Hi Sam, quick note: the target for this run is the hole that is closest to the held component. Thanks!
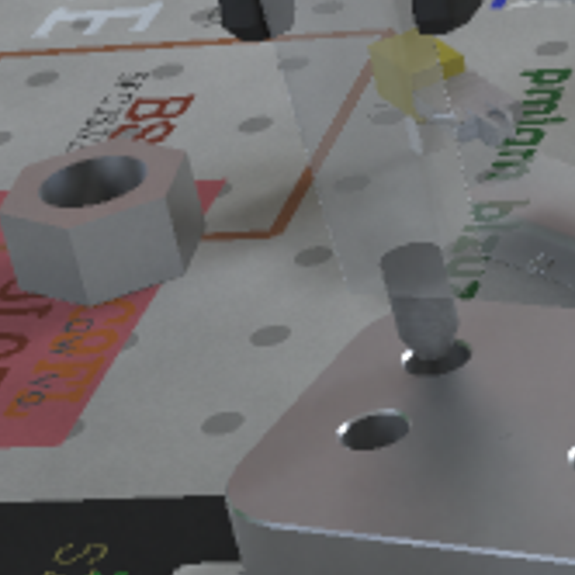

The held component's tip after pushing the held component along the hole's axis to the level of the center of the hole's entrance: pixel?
(436, 357)
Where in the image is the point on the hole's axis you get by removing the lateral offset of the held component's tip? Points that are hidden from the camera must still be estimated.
(435, 350)
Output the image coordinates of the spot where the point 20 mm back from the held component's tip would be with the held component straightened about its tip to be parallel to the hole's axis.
(404, 210)
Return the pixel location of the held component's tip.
(435, 351)
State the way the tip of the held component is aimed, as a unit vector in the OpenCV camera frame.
[0.16, 0.87, 0.47]
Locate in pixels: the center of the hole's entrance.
(436, 356)
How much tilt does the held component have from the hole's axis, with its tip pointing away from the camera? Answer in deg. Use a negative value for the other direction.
-1
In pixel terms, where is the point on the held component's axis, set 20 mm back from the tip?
(398, 210)
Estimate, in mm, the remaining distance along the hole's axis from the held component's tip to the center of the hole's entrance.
0.9 mm
